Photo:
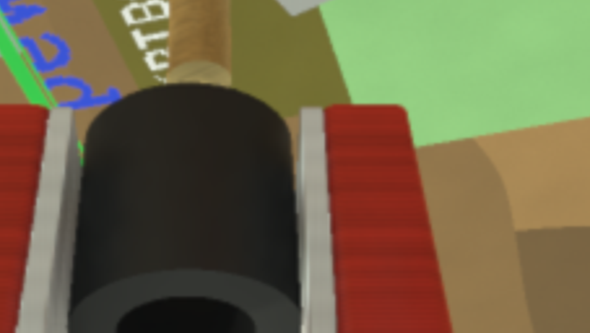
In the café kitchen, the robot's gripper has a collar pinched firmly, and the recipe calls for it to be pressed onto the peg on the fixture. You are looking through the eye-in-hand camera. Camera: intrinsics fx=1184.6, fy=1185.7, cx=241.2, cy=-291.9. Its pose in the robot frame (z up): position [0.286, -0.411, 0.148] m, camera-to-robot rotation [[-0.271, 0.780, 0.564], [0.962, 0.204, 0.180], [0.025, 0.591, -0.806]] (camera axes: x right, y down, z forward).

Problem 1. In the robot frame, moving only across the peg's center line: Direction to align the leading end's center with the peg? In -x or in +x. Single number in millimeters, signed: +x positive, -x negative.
+1.7
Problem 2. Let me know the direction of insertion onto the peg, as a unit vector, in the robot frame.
[0.00, 0.00, -1.00]
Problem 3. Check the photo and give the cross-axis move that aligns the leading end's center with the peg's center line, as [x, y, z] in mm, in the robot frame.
[1.7, 1.6, 0.0]
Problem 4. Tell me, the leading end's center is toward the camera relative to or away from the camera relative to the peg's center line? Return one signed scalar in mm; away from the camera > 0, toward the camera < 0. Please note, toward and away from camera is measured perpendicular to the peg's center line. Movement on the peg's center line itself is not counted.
-2.0
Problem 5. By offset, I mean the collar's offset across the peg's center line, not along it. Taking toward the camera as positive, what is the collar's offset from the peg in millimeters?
2.0 mm
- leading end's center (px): (188,144)
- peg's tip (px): (199,81)
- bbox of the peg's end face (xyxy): [166, 60, 231, 101]
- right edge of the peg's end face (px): (231,81)
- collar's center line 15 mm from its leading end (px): (186,281)
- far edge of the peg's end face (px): (199,101)
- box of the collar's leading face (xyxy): [84, 80, 291, 202]
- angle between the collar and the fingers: 1°
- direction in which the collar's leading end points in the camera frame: [-0.02, -0.59, 0.81]
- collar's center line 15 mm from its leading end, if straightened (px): (186,281)
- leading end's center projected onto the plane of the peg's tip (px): (189,70)
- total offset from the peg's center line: 2.3 mm
